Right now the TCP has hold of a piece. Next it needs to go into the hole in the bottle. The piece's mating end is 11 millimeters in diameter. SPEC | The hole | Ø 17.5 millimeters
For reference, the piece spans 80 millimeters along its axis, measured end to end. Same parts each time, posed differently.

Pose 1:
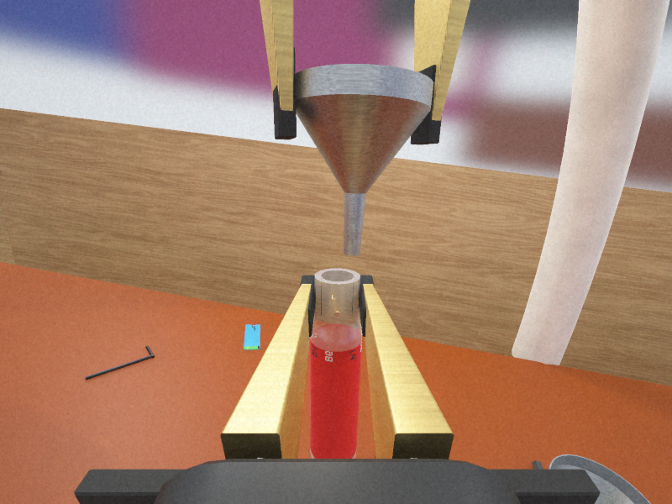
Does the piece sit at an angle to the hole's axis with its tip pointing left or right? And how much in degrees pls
Left, 1 deg
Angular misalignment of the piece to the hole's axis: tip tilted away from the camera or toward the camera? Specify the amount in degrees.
0 deg
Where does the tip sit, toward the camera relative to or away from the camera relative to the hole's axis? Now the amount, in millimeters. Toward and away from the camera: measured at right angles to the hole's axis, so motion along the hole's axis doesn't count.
Away, 2.8 mm

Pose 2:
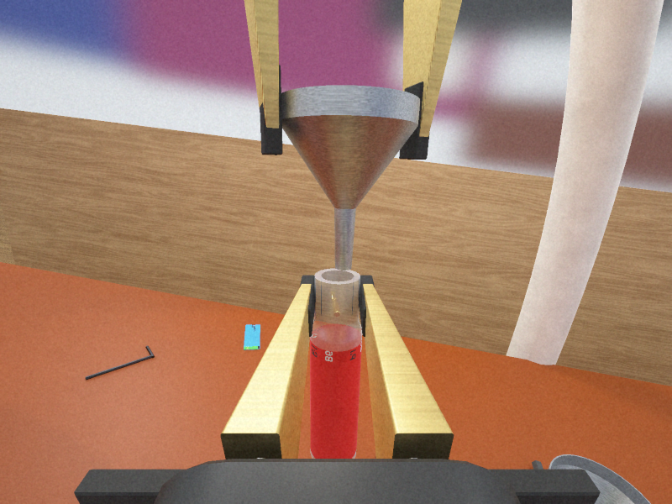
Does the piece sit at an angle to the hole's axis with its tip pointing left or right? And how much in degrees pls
0 deg
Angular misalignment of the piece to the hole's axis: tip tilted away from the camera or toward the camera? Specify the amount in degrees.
0 deg
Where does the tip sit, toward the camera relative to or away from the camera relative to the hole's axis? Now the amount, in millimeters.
Away, 0.8 mm
